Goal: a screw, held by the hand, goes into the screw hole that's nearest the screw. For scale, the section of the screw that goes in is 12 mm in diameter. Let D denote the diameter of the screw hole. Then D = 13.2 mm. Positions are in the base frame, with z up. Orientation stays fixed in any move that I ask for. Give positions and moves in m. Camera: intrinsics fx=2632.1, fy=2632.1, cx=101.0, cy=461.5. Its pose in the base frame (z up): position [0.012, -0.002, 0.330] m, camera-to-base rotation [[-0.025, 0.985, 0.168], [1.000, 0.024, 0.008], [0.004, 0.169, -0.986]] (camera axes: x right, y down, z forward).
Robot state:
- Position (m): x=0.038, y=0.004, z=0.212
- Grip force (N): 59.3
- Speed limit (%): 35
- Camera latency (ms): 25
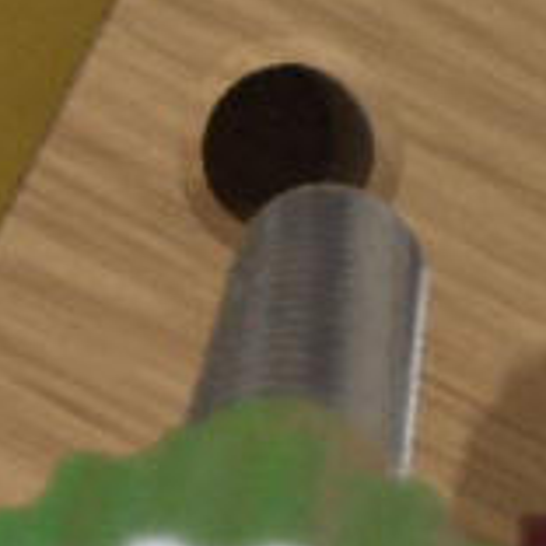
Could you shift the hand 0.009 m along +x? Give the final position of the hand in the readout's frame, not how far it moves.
x=0.047, y=0.004, z=0.212
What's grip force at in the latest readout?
59.3 N
